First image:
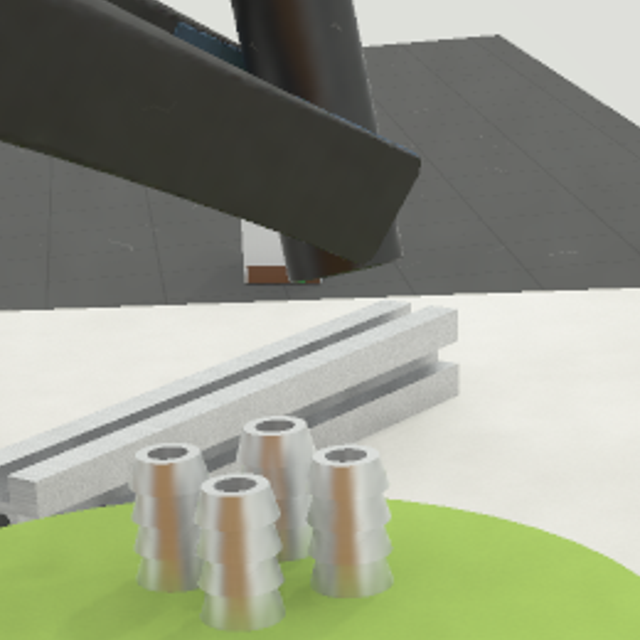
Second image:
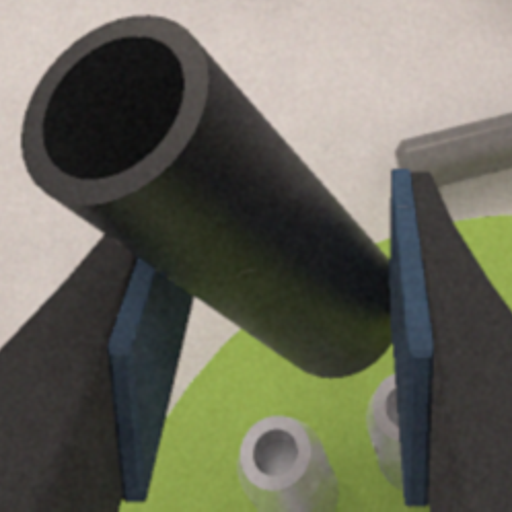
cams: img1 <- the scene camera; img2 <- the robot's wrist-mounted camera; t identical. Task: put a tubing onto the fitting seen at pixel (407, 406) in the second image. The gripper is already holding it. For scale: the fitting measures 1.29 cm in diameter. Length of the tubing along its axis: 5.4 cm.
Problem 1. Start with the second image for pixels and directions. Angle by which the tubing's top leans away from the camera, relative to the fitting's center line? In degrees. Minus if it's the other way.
-3
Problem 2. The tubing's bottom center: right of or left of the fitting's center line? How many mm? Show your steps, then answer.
Bottom at (338, 307), fitting at (407, 406)
Gap along the axis ≈ 26.7 mm
Pushed straight on, it lands at (360, 384)
Its miss has a component of 40.3 px left
Scale that way ≈ 6.95 px/mm
Offset = 40.3 / 6.95 = 5.8 mm
Final answer: 5.8 mm left
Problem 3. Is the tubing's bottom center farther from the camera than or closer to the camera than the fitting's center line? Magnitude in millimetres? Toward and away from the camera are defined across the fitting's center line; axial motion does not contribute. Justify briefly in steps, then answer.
The second image: bottom at (338, 307), fitting at (407, 406)
The first image: bottom at (346, 270), fitting at (345, 455)
Let g be the gap along the axis, d the offset away from the second image's camera, and s the offset to the right in the second image
s ≈ -5.8 mm
In the second image it looks 12.8 mm out along the axis: 0.33 g + 0.94 d + 0.06 s = 12.8
In the first image it looks 27.7 mm out along the axis: 0.95 g + 0.16 d - 0.28 s = 27.7
Solving: g = 26.7 mm, d = 4.6 mm
Final answer: 4.6 mm farther
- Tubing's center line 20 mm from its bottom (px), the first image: (319, 138)
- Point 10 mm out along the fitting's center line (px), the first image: (343, 392)
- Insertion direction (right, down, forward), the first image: [0.08, 0.93, 0.36]
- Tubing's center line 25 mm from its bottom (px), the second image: (256, 234)
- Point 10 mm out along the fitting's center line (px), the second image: (402, 380)
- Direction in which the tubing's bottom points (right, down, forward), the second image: [0.36, 0.52, 0.77]
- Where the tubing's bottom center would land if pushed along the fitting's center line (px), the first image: (353, 439)
